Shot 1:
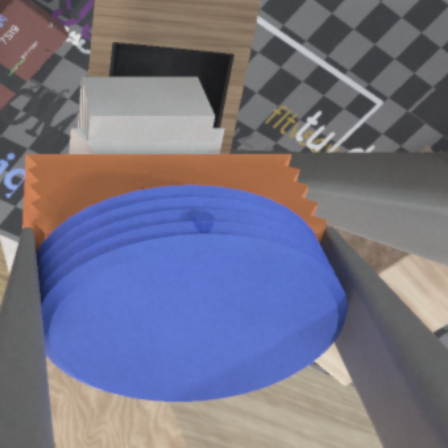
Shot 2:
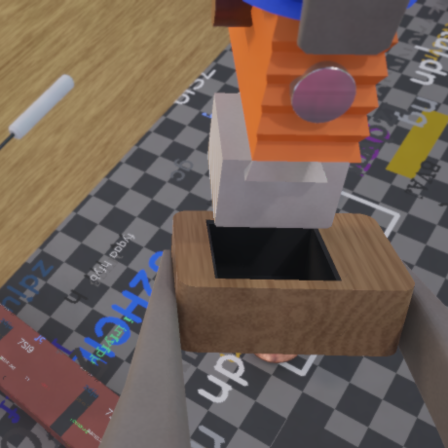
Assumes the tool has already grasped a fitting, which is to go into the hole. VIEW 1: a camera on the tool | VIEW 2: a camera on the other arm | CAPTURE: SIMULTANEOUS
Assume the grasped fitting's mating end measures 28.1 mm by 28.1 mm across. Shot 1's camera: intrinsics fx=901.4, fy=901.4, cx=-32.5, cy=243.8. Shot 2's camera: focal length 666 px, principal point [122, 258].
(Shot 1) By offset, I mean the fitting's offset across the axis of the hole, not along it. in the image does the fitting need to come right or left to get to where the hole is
right
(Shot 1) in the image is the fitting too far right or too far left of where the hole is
too far left
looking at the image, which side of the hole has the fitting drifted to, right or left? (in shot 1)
left
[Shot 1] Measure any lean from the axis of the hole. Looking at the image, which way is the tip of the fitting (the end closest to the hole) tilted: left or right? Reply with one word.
left
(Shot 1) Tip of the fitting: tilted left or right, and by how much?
Left by 14°
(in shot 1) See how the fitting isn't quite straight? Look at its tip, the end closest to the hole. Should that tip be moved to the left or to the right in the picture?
Right
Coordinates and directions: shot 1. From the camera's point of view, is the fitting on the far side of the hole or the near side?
The far side
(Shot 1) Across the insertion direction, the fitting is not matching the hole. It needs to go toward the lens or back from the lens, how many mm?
Toward the lens, 1.4 mm.
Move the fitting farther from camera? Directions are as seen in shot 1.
No
